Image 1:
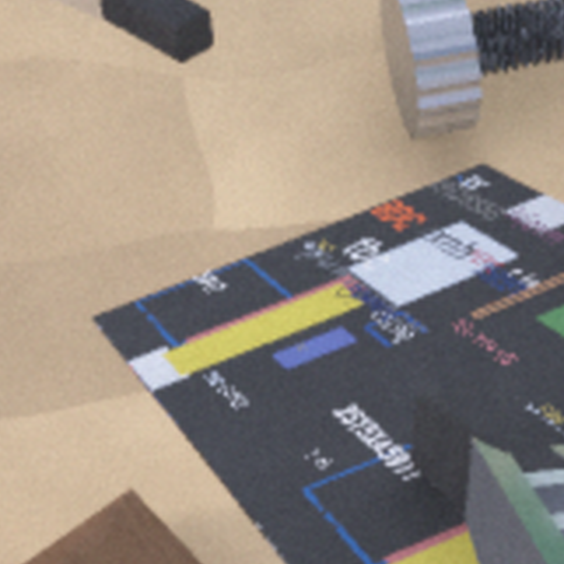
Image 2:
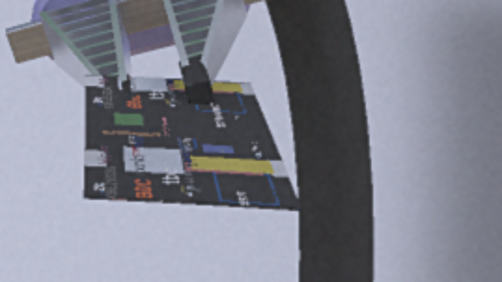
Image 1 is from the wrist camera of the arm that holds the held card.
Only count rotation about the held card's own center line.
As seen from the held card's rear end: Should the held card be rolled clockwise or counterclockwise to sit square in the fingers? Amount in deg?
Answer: 17 degrees clockwise
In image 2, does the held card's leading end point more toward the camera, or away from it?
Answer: toward
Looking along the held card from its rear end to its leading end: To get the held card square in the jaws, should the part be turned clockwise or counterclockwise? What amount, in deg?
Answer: 17 degrees clockwise
